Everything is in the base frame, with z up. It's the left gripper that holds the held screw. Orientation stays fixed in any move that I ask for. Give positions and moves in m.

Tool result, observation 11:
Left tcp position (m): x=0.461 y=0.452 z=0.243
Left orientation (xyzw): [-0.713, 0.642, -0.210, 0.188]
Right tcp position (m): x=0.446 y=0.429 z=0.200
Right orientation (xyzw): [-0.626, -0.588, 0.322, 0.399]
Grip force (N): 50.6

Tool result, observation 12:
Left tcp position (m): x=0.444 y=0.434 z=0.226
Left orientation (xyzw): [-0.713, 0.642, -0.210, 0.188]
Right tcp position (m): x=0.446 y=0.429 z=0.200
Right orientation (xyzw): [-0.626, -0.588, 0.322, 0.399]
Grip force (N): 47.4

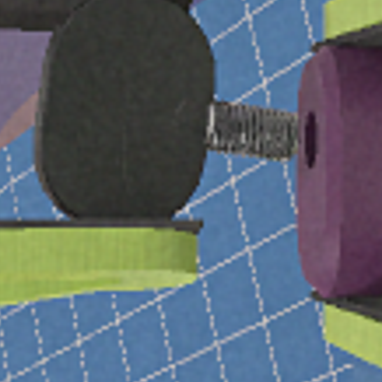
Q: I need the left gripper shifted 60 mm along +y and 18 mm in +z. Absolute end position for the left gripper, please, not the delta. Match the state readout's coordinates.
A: x=0.444 y=0.494 z=0.244
